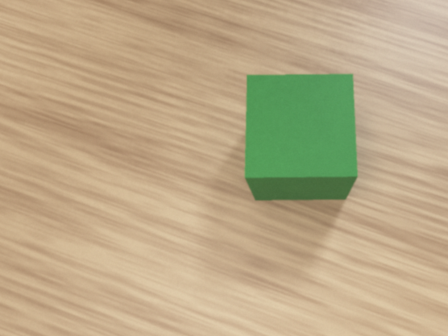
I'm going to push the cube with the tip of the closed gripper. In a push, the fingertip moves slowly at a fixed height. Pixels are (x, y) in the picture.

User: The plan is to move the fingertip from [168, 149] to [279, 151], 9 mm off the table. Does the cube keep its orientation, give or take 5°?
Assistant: Yes.

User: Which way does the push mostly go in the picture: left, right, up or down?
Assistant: right
